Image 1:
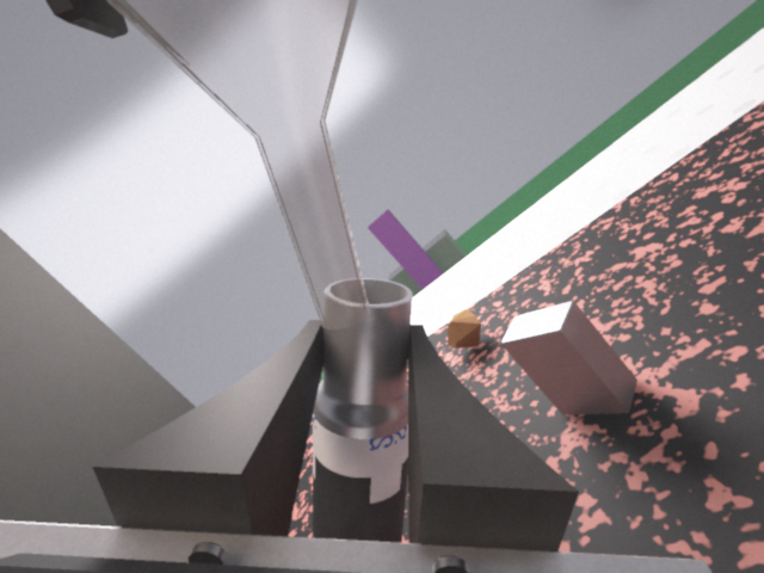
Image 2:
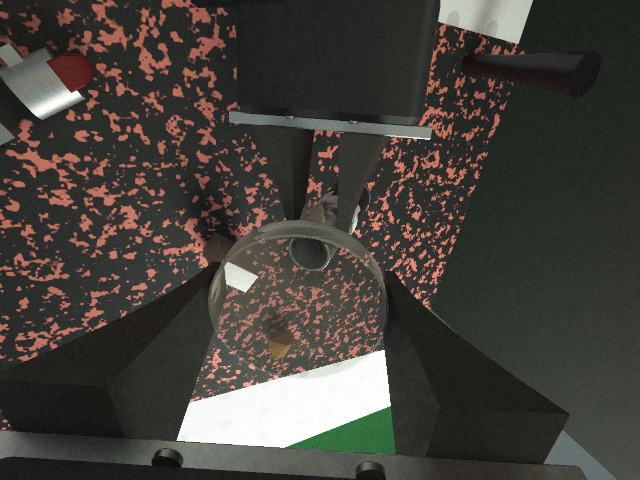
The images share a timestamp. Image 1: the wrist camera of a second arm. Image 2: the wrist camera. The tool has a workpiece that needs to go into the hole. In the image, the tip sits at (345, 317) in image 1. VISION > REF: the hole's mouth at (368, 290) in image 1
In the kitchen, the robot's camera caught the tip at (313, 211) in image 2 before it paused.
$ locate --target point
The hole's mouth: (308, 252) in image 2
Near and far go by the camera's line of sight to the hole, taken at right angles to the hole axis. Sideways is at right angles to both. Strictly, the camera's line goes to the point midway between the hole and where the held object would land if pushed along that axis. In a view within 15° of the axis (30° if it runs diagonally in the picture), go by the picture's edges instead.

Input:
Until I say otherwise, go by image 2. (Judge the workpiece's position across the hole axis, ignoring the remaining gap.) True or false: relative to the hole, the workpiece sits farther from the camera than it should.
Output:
False
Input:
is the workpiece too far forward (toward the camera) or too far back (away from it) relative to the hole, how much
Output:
too far forward, 24.5 mm
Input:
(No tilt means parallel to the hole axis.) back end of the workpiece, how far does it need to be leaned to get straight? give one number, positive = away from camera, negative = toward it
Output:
+11°
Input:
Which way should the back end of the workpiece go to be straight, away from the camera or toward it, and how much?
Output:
Away from the camera, 11 degrees.
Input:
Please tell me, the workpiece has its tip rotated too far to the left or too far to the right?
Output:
Too far to the left.
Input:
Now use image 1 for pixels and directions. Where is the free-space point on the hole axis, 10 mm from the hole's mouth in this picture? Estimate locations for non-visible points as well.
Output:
(370, 256)
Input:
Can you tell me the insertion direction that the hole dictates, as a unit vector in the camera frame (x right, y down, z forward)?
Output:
[-0.05, 0.95, 0.31]
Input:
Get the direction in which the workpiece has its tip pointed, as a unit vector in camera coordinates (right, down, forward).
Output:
[0.24, 0.92, 0.31]
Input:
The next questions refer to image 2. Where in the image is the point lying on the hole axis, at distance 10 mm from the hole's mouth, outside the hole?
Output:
(302, 261)
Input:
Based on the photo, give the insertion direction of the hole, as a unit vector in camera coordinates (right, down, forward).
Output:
[0.33, -0.45, 0.83]
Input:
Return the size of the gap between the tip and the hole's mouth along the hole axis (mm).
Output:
2.3 mm
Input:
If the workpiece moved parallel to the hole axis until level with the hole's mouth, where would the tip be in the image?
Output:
(315, 209)
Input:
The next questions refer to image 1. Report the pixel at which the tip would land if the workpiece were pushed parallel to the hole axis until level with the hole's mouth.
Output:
(345, 327)
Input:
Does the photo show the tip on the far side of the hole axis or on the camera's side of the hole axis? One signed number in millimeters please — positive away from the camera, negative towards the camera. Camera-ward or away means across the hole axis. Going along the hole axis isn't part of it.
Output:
-26.8
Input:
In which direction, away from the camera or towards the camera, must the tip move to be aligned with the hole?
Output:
away
